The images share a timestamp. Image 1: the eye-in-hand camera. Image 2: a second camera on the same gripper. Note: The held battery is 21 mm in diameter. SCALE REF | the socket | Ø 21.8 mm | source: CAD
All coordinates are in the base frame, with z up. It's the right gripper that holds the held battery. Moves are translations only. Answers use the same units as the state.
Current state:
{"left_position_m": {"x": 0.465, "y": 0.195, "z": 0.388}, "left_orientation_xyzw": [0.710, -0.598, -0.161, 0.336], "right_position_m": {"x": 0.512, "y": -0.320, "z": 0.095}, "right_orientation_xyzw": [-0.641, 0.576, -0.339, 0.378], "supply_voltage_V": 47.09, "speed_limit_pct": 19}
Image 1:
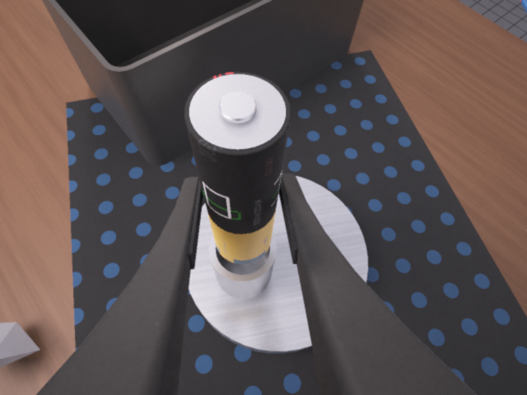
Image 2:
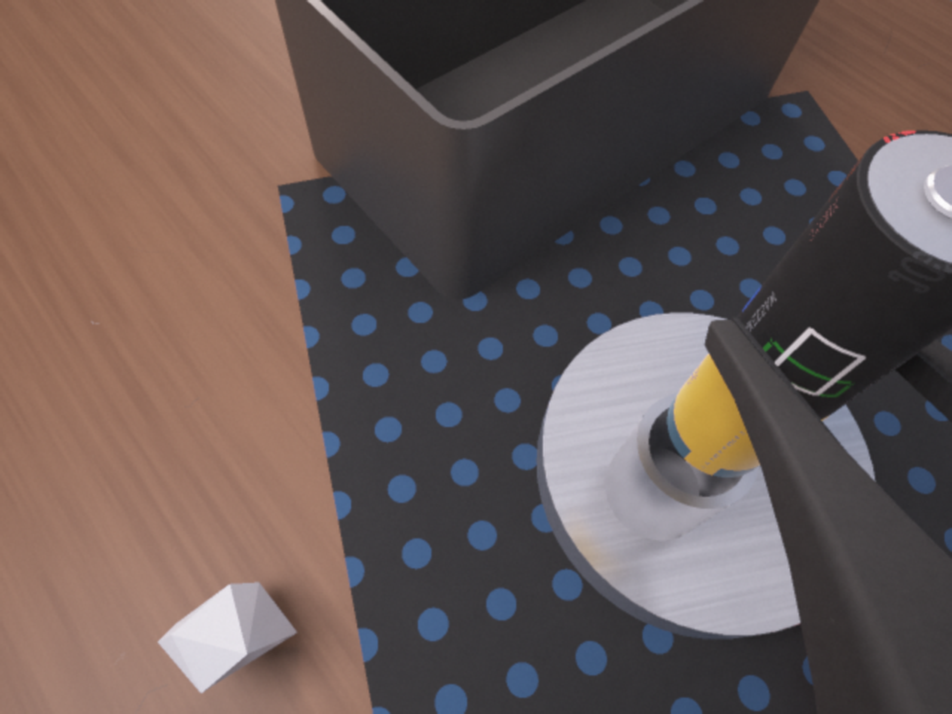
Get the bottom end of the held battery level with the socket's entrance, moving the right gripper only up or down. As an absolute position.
{"x": 0.512, "y": -0.320, "z": 0.084}

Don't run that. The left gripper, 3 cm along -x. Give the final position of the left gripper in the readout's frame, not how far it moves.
{"x": 0.435, "y": 0.195, "z": 0.388}
